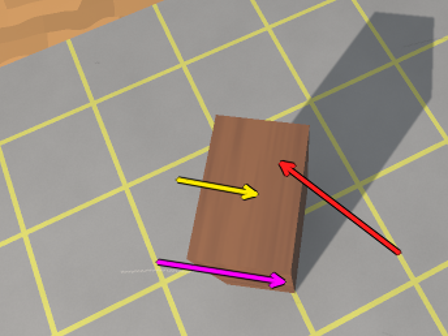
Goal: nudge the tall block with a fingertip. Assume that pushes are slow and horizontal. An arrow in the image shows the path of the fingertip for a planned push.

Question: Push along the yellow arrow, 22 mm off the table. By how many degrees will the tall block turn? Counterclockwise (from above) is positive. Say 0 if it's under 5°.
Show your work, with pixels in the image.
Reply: The push goes from (178, 179) to (254, 193).
In the image, it goes mostly right.
The center of mass is at (261, 218). Projected to the push's height, it's at (264, 227).
The push's line passes above the center of mass.
Pushing right, above the center of mass, turns it clockwise.
Answer: -28
